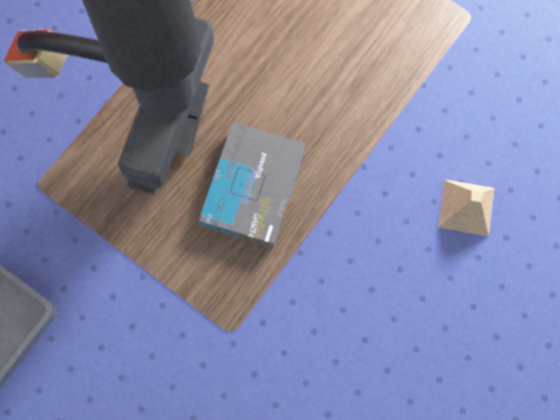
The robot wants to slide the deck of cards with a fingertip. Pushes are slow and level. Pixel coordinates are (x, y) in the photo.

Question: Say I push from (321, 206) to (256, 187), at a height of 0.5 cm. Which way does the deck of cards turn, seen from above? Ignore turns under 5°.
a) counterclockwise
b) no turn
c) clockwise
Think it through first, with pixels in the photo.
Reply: In the photo, it goes mostly left.
The center of mass is at (252, 184).
The push's line passes through the center of mass.
Pushing left, through the center of mass, slides it with almost no turn.
Answer: b
